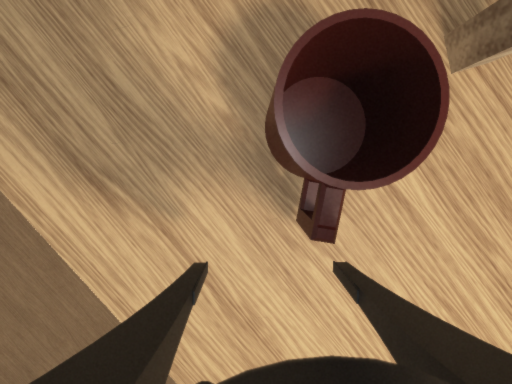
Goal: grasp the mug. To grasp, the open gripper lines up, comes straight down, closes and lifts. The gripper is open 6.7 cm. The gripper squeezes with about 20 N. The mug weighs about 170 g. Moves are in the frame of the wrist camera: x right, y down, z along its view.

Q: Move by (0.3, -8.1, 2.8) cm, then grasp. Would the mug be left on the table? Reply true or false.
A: false

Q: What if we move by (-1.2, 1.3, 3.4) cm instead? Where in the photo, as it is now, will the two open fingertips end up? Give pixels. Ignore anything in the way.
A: (198, 272) and (299, 272)

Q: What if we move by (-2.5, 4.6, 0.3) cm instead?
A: (162, 350) and (285, 349)

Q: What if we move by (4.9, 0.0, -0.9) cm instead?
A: (302, 271) and (434, 271)

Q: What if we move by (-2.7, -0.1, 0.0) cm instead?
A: (157, 264) and (282, 263)

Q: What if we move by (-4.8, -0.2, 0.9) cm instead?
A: (126, 259) and (244, 258)

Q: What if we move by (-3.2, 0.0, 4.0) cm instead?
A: (171, 250) and (269, 250)

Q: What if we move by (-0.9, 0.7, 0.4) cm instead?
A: (193, 277) and (314, 277)

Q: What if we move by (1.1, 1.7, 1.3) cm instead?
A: (230, 289) and (344, 289)
